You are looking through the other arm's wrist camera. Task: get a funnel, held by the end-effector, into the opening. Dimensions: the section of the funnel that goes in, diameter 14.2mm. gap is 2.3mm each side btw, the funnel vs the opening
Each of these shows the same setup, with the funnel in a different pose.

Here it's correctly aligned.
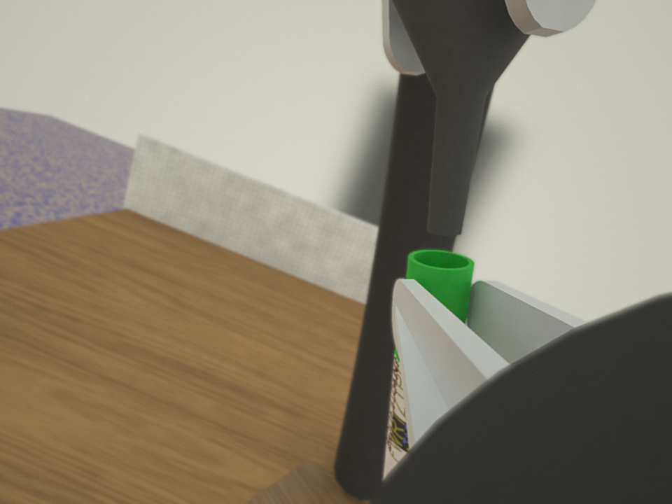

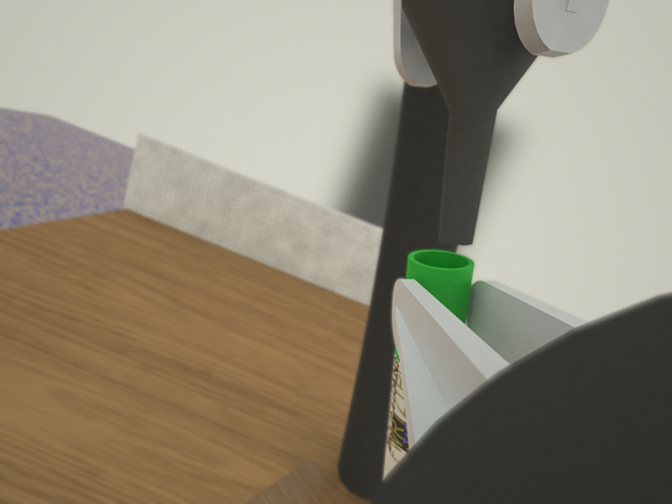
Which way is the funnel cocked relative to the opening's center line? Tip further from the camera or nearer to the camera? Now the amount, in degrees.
4° nearer
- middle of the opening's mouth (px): (440, 259)
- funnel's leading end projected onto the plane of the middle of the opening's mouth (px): (452, 259)

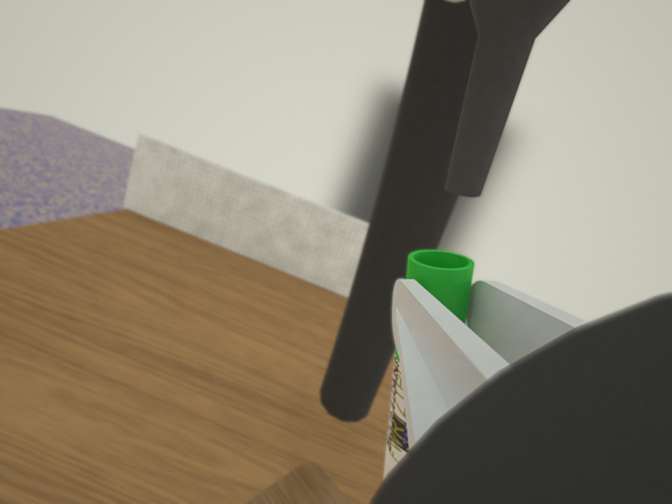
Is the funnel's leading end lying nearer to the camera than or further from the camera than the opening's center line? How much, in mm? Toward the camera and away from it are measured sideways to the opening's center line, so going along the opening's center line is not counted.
2 mm nearer
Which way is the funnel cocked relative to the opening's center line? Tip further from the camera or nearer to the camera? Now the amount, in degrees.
9° further
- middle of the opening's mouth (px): (440, 259)
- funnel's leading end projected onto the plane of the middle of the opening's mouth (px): (453, 262)

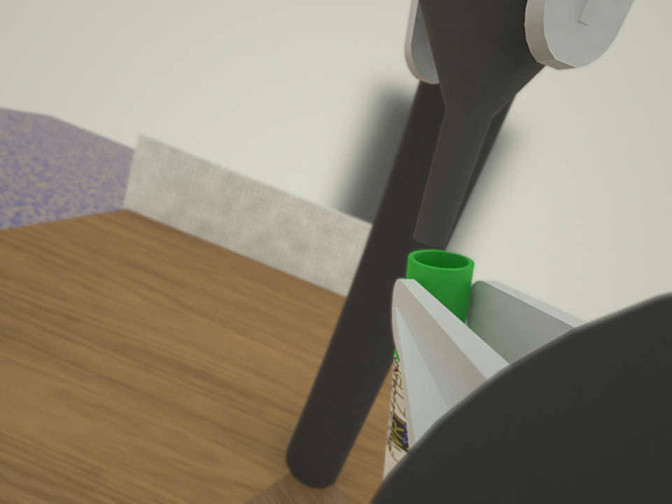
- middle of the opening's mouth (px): (440, 259)
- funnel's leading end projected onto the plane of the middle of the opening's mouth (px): (427, 258)

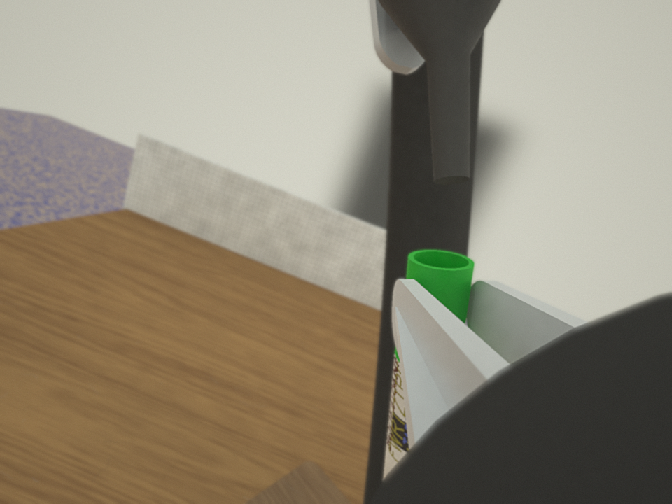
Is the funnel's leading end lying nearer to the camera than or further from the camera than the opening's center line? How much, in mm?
2 mm further
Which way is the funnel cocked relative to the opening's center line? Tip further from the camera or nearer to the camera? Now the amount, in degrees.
19° nearer
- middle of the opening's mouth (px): (440, 259)
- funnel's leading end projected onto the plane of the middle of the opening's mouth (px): (441, 257)

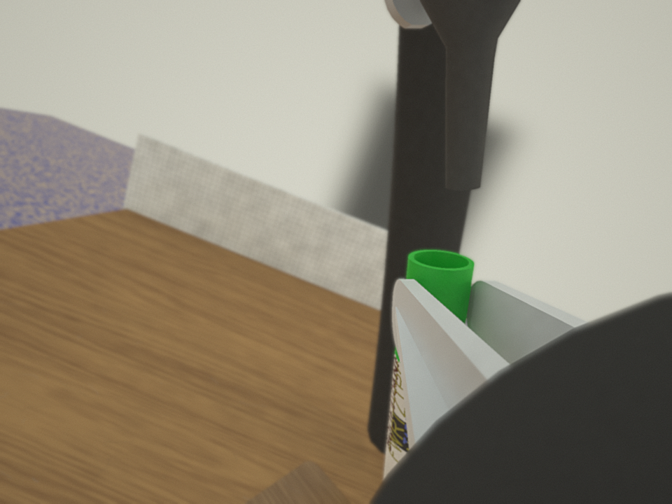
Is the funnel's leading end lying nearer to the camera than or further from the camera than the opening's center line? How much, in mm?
6 mm further
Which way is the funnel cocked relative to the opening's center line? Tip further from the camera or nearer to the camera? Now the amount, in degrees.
6° further
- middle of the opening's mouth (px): (440, 259)
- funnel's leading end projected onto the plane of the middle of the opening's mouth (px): (453, 255)

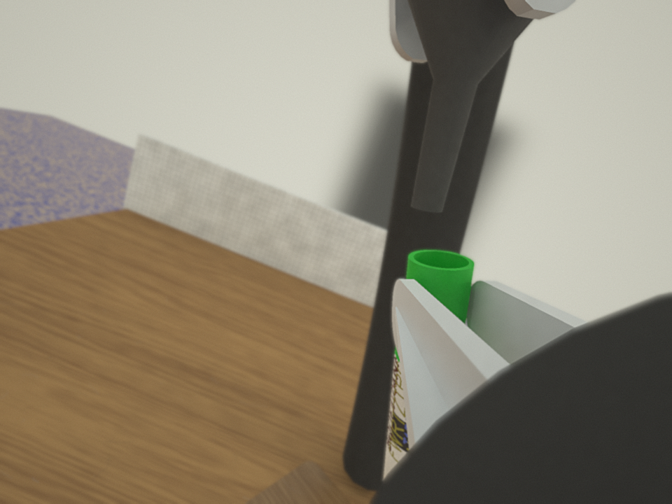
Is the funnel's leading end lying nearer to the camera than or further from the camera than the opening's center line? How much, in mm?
9 mm further
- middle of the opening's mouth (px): (440, 259)
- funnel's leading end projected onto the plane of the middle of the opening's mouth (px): (421, 249)

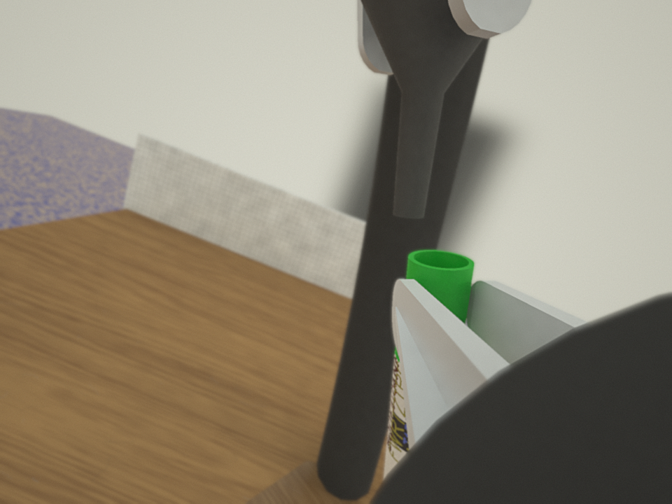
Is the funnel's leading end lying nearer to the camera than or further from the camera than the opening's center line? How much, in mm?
9 mm further
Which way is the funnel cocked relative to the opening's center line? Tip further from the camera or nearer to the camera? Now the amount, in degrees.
2° nearer
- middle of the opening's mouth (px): (440, 259)
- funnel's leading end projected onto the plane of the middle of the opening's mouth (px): (405, 248)
